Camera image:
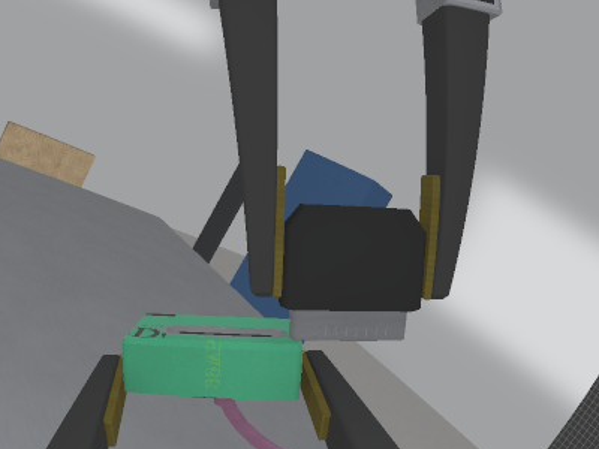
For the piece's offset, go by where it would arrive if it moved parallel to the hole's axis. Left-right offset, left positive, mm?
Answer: -34 mm
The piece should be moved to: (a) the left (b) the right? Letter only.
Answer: a
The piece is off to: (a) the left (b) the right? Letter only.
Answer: b
